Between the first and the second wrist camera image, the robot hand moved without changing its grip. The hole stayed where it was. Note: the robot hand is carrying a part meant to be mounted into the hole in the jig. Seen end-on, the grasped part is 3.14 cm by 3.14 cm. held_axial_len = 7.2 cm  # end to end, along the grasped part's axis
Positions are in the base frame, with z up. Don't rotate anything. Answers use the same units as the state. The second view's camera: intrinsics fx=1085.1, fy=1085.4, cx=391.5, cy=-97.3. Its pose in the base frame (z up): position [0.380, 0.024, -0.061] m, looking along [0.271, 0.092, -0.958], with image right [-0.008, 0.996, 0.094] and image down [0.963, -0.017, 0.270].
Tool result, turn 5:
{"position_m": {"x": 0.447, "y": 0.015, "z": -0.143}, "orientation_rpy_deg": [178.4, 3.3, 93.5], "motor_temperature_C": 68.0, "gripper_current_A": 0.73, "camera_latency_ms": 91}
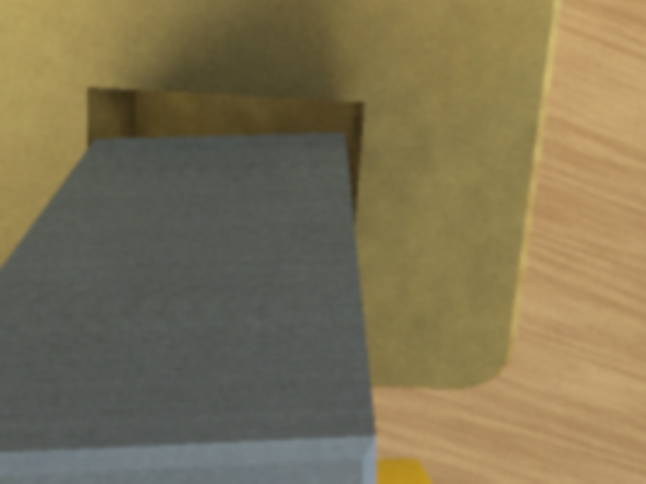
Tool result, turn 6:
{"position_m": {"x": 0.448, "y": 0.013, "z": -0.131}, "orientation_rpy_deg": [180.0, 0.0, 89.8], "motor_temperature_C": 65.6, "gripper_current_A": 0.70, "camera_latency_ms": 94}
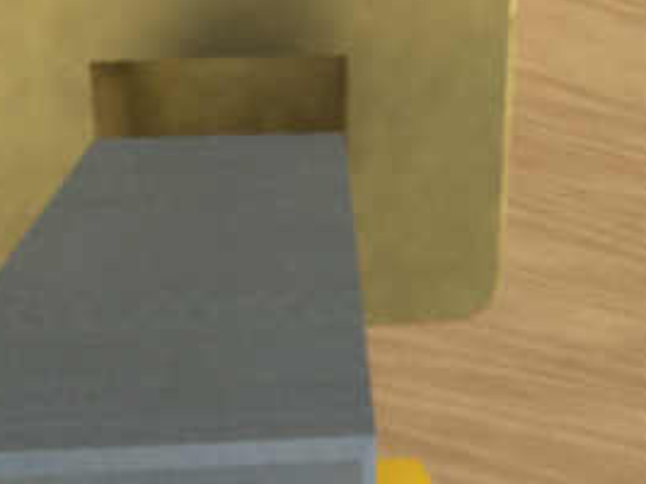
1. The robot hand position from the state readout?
{"x": 0.448, "y": 0.013, "z": -0.131}

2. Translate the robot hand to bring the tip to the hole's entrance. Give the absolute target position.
{"x": 0.447, "y": 0.012, "z": -0.150}

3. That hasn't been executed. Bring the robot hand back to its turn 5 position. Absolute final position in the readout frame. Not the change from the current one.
{"x": 0.447, "y": 0.015, "z": -0.143}
